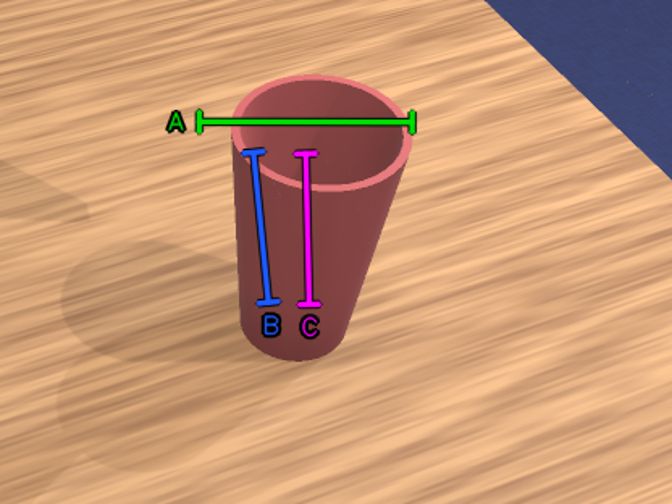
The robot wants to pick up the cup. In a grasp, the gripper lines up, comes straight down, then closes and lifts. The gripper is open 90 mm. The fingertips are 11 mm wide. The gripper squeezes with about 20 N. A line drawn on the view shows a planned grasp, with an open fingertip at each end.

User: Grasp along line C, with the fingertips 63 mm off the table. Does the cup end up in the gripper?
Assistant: Yes.
